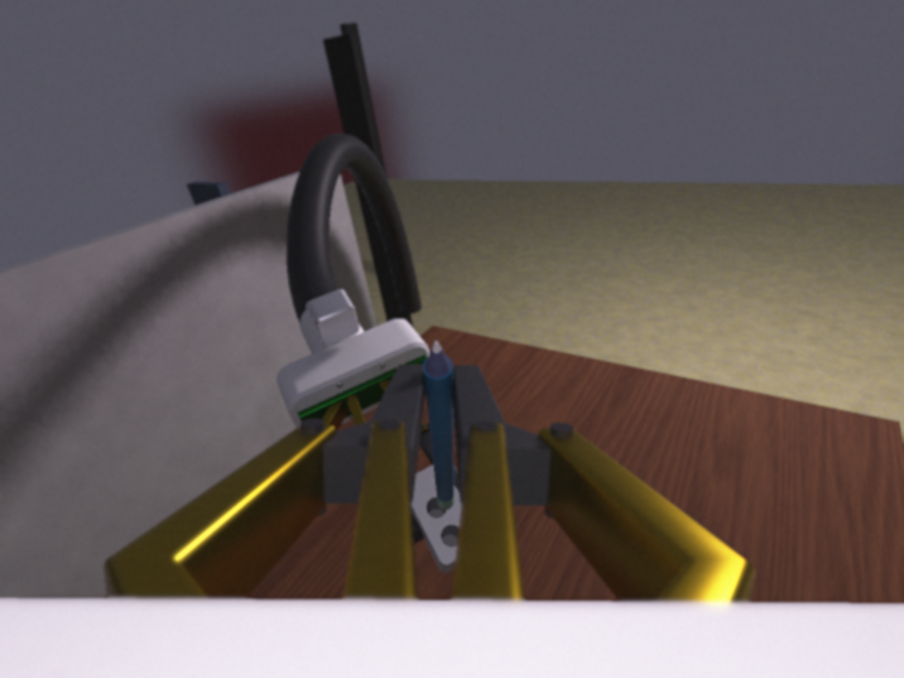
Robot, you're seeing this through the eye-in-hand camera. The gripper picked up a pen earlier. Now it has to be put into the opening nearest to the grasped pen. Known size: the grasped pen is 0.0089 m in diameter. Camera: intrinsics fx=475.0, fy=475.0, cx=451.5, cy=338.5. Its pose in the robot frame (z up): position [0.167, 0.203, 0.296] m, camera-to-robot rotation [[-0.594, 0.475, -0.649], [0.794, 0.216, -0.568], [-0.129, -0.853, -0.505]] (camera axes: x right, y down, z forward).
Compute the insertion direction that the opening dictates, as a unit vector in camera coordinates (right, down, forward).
[-0.03, 0.56, 0.83]
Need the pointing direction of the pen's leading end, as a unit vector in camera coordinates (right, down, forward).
[0.01, 0.58, 0.82]
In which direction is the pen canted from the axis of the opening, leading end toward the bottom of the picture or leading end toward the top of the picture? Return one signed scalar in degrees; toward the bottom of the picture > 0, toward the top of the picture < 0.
1.3
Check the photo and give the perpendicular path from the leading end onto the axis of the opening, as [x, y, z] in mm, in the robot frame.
[2.4, -4.1, 1.1]
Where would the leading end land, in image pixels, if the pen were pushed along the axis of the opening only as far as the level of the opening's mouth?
[445, 508]
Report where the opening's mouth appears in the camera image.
[436, 507]
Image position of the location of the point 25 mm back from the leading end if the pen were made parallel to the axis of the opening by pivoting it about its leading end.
[446, 487]
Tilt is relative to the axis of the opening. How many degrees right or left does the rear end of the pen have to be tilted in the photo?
2.3° right.
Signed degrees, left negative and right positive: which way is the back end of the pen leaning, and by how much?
-2.3°
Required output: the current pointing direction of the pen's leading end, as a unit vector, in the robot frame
[-0.26, -0.33, -0.91]
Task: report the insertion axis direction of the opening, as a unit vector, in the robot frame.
[-0.26, -0.38, -0.89]
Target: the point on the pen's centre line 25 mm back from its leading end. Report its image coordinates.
[444, 486]
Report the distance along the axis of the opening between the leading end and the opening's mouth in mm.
Unclear when looking along the axis: about 0 to 27 mm. A side view would help.
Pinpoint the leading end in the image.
[445, 501]
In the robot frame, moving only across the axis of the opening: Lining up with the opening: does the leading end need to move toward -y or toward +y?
-y
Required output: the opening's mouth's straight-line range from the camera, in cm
28.1 cm
